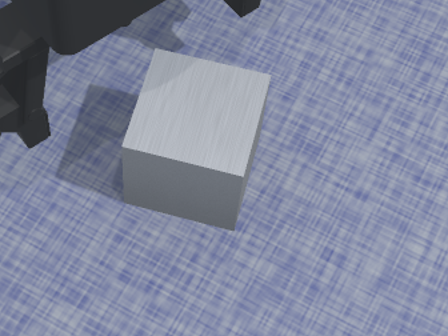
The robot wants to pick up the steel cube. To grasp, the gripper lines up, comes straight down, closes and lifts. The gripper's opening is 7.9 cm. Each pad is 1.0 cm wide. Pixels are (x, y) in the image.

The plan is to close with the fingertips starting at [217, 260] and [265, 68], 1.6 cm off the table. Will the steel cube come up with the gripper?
Yes
